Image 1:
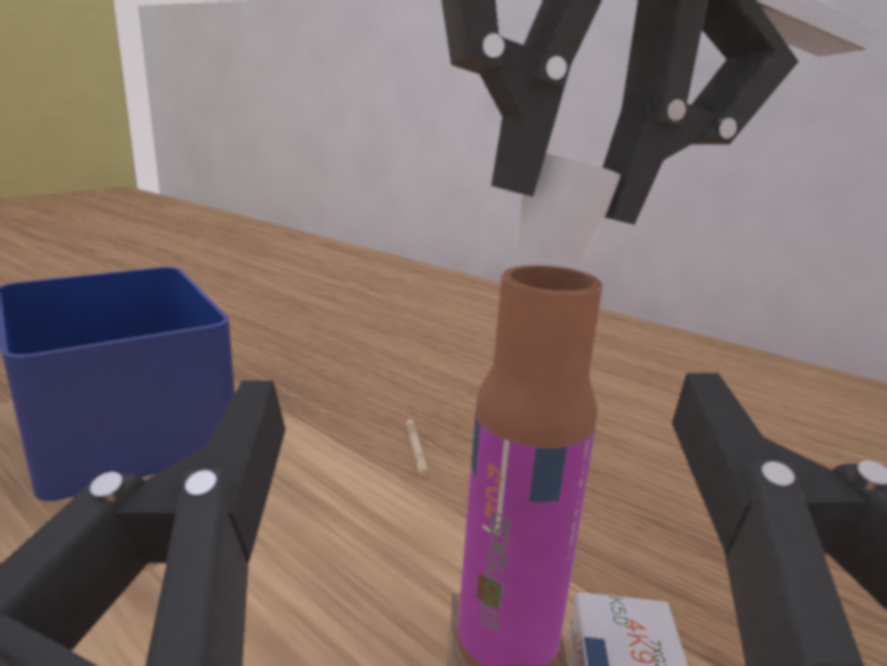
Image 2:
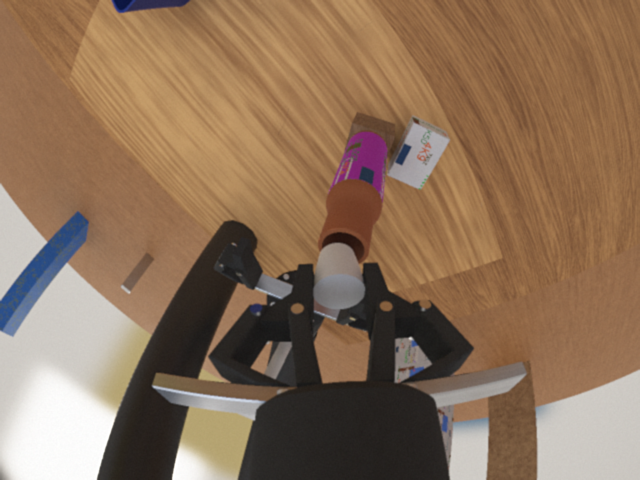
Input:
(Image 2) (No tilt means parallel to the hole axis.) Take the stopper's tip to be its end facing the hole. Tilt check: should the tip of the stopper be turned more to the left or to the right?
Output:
right
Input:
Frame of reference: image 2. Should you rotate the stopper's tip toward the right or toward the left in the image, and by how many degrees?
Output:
Toward the right, 12°
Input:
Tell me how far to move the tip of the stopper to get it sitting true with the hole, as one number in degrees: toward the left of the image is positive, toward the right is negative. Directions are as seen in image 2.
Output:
-12°
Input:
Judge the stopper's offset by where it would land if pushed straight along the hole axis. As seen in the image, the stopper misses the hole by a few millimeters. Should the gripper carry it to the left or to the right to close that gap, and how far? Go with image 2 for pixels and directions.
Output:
To the right, 2.0 mm
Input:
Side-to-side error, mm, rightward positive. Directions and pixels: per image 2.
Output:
-2.0 mm
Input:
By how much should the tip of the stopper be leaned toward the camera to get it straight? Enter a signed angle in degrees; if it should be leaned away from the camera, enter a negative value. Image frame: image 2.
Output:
7°
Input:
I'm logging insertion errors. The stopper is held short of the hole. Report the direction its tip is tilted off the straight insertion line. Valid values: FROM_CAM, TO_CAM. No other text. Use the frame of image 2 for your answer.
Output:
FROM_CAM
